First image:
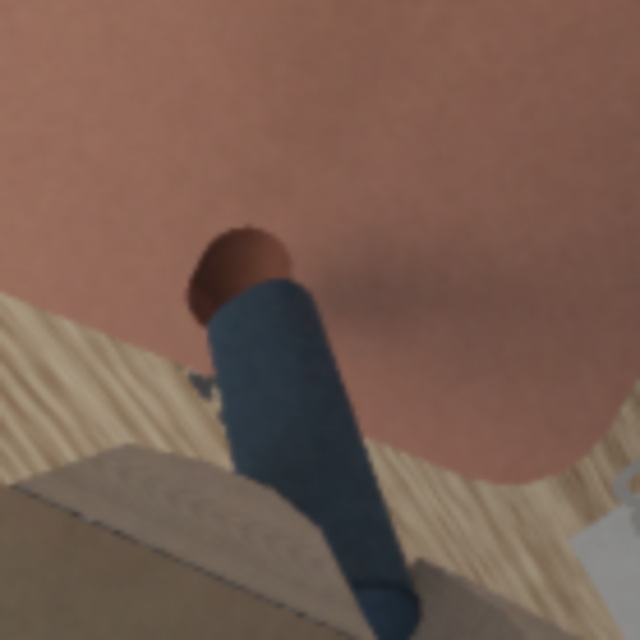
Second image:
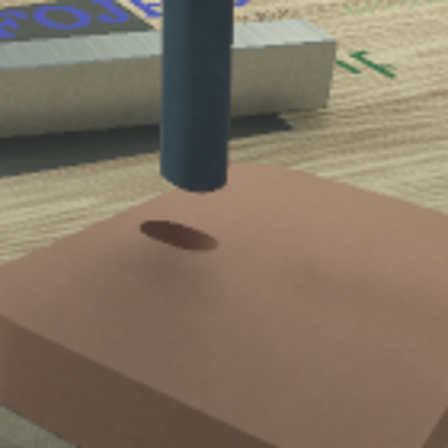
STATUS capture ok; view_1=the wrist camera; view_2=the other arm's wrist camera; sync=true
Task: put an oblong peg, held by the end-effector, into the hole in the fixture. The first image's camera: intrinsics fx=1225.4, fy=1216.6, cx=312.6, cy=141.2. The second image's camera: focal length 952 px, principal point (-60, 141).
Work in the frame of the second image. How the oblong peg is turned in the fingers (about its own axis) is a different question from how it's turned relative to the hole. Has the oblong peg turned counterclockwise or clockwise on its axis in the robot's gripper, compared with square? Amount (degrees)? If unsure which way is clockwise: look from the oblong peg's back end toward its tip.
30° clockwise

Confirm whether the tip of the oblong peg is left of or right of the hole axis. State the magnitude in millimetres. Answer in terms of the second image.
0.5 mm right

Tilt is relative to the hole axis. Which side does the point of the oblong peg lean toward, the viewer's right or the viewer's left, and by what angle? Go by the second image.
The viewer's right, 9°

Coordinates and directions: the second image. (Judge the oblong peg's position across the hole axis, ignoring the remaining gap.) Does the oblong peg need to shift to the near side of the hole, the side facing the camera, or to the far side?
far

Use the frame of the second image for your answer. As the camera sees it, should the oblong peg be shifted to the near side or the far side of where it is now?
the far side

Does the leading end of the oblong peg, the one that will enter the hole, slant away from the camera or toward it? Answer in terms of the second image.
away

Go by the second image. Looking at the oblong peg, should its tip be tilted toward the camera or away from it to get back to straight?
toward

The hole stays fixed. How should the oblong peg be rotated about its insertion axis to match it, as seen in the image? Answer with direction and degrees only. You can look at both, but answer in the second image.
counterclockwise 29 degrees

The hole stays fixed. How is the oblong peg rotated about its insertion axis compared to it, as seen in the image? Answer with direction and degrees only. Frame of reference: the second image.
clockwise 29 degrees

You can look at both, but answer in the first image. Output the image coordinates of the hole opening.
(239, 282)

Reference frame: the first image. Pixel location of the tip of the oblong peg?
(261, 320)

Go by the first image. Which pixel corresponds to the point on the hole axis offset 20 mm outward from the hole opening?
(245, 365)

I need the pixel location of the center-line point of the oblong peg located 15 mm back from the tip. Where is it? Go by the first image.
(285, 410)

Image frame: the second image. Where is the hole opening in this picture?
(178, 235)

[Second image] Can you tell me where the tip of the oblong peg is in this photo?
(193, 179)

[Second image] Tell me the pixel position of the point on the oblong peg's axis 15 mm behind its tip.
(195, 93)

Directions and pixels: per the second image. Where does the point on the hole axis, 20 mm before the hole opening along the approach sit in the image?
(201, 123)

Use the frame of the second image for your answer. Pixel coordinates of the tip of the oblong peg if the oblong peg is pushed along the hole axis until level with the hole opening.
(181, 239)

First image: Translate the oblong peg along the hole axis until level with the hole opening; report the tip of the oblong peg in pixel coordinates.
(256, 279)
